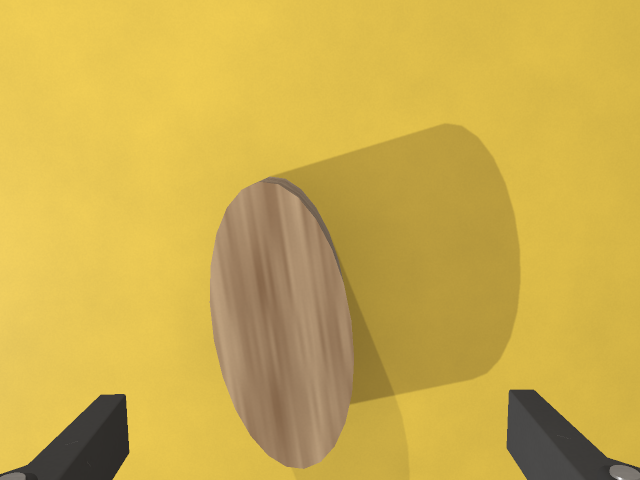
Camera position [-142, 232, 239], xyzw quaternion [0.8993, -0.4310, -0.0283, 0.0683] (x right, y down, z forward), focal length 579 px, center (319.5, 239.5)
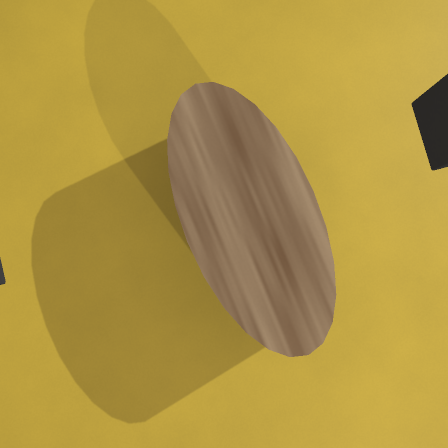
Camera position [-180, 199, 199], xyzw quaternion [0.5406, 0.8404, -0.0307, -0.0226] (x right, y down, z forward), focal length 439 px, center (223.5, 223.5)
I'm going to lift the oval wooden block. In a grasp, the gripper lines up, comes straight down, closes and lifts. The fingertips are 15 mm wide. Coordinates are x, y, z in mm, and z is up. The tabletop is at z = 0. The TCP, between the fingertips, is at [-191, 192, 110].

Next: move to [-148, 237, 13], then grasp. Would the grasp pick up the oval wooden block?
No.
